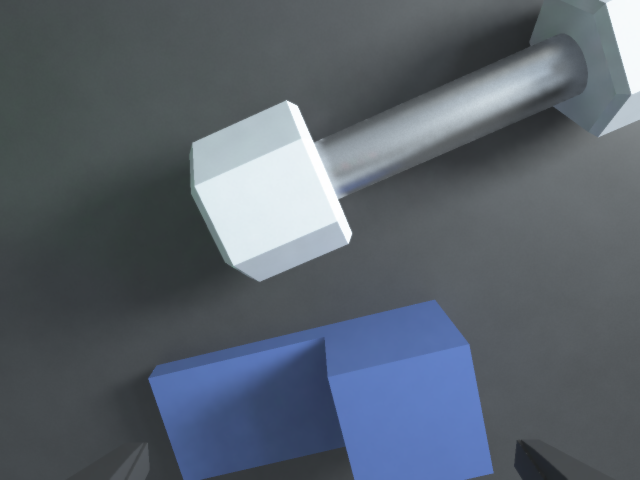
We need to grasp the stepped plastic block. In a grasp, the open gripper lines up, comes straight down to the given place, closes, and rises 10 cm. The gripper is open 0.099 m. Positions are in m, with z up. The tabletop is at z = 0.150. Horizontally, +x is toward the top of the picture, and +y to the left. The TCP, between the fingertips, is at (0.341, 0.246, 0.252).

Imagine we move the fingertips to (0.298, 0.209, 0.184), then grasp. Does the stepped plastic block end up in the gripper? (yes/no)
yes

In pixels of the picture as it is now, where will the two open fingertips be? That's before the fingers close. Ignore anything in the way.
(295, 439) and (526, 437)

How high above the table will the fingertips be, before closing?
0.034 m

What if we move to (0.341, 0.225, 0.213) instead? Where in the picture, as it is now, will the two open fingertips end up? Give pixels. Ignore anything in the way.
(246, 383) and (529, 382)
